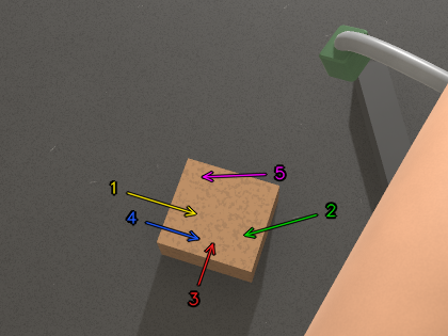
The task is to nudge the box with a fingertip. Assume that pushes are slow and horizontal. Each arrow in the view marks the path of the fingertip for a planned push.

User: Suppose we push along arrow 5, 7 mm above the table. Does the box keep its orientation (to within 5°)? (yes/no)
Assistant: no
